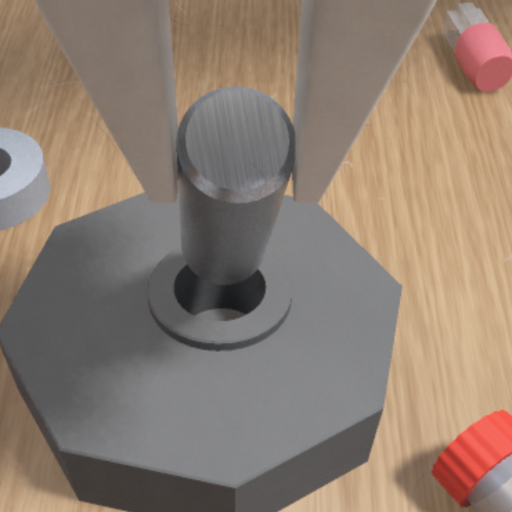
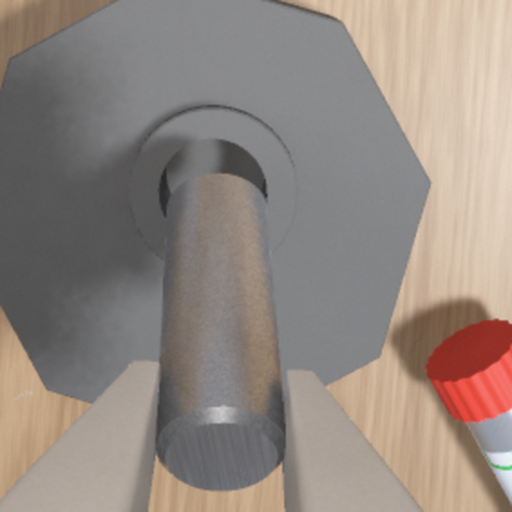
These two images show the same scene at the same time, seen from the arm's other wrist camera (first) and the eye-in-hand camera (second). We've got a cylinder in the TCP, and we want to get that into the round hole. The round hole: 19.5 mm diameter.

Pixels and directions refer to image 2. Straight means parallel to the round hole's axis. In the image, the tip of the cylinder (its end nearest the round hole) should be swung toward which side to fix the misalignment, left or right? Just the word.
right

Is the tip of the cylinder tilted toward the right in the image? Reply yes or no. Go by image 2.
no

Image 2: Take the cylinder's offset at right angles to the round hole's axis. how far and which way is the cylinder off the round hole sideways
1 mm right

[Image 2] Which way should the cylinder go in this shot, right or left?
It should go left.

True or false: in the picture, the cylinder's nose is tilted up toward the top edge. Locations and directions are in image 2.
True
